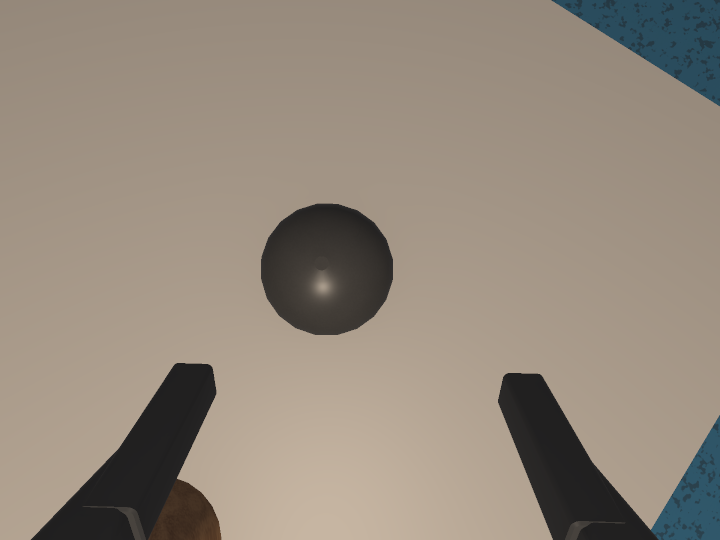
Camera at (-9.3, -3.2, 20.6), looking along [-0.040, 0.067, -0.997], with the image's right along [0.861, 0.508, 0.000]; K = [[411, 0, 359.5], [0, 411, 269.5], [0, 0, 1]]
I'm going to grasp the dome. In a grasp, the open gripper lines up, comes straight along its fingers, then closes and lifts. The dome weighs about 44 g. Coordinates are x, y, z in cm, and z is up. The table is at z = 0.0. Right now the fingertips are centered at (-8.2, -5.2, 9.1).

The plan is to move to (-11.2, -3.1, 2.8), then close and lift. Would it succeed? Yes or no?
No

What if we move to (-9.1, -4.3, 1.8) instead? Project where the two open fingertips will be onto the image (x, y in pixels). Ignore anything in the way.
(265, 320) and (436, 325)

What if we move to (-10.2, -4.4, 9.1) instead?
(168, 317) and (449, 326)

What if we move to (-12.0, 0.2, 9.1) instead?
(203, 146) and (475, 154)
